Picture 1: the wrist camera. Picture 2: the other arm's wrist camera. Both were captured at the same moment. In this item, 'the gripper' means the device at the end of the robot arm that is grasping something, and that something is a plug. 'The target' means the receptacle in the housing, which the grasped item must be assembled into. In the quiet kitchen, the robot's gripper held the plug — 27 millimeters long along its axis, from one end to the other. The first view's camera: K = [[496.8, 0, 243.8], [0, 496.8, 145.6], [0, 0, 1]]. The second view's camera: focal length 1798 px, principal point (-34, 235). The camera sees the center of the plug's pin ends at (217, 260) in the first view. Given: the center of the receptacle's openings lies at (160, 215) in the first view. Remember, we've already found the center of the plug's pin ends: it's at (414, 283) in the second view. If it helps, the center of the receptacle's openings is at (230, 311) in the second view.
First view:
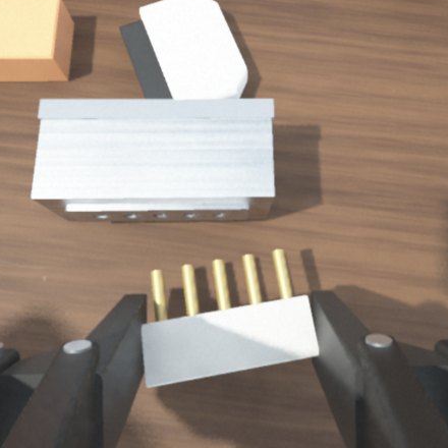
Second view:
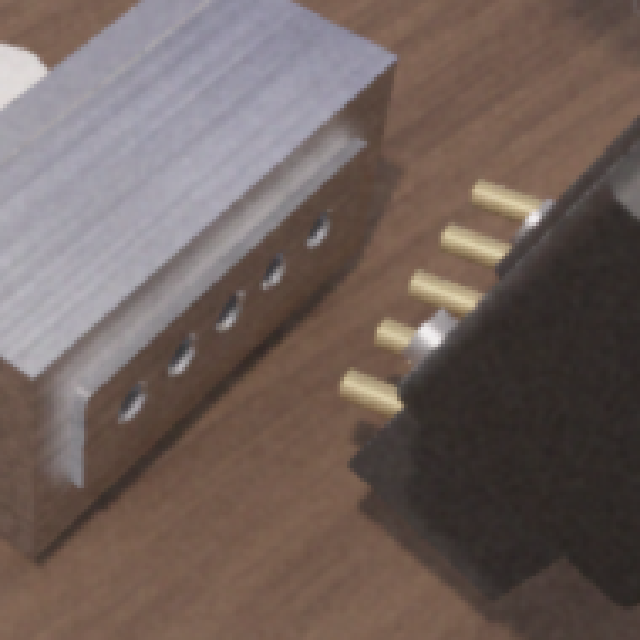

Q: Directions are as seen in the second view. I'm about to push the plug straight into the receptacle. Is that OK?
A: Not yet. Tilt the plug's rear end 9 degrees toward the bottom of the picture and 2 degrees to the near side, pivoting on its leading end. Move the plug 12.4 mm toward the bottom of the picture and 9.2 mm to the near side. Then slide it straight in.
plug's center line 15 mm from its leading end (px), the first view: (226, 320)
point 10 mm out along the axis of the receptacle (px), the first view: (159, 253)
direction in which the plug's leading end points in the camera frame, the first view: [-0.17, -0.91, 0.38]
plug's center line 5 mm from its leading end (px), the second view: (459, 301)
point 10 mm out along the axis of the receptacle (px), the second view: (309, 361)
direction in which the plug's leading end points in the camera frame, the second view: [-0.82, -0.35, 0.45]
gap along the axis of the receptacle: 12.3 mm
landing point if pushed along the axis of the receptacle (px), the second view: (317, 227)
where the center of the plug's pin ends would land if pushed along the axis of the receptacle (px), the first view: (217, 214)
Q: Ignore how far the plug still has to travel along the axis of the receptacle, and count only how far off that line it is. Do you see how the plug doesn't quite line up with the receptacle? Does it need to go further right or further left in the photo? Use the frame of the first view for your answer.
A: It needs to go further left.
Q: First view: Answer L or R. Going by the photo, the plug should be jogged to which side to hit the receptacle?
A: L
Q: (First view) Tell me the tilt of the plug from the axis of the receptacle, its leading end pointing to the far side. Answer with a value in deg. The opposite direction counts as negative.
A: 5
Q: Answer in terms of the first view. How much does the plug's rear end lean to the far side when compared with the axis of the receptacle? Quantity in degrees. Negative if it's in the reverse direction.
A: -5
